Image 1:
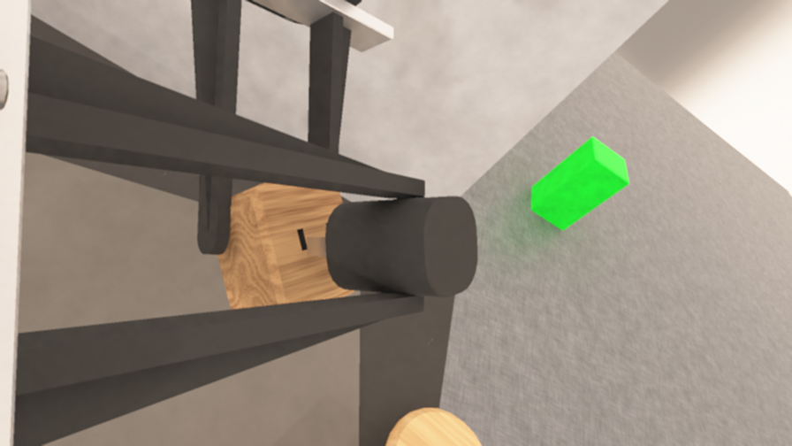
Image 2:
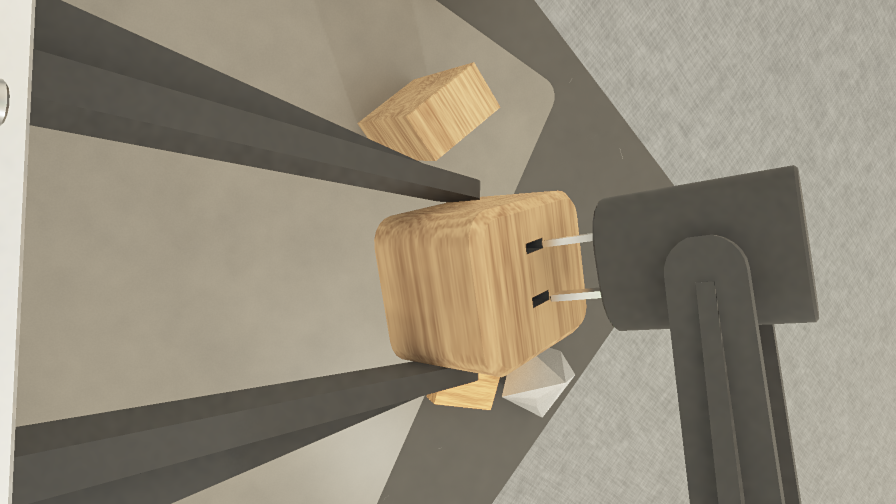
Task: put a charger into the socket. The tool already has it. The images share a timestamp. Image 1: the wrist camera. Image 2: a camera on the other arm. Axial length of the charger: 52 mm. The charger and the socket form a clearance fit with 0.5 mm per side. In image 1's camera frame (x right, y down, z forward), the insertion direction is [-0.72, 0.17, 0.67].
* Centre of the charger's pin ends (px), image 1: (321, 244)
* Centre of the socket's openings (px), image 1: (317, 236)
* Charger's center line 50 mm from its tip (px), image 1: (448, 245)
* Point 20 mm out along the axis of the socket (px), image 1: (355, 226)
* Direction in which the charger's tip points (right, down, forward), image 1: [-0.80, 0.02, 0.59]
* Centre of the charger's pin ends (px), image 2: (550, 269)
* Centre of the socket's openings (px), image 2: (537, 272)
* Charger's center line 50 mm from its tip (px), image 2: (797, 242)
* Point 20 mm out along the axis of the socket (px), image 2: (618, 274)
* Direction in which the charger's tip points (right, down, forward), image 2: [-0.83, 0.12, 0.54]
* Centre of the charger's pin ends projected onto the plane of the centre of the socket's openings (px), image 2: (545, 269)
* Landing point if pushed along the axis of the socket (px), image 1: (319, 245)

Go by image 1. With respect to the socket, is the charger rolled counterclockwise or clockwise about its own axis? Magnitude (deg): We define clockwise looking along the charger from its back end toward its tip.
Clockwise, 5°

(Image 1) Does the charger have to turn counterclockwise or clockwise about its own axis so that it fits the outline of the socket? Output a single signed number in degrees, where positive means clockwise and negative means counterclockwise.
-5

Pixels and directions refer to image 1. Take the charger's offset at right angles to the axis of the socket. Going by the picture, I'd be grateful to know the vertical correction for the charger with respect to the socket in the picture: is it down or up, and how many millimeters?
Up, 3.2 mm

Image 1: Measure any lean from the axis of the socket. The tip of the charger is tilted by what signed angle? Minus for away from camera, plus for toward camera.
+5°

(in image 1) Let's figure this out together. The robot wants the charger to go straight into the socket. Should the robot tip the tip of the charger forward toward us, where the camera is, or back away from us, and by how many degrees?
Back away from us, 5 degrees.

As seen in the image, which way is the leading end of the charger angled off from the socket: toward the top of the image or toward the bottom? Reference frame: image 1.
top

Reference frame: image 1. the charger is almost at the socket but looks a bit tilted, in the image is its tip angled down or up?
its tip is angled up.

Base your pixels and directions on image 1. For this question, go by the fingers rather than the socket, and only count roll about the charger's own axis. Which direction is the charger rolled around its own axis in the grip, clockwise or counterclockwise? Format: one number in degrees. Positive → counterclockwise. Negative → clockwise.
+6

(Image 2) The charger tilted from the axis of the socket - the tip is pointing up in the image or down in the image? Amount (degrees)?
Down, 7°

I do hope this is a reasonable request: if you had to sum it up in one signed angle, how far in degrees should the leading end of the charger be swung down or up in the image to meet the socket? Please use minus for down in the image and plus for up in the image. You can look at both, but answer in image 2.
+7°
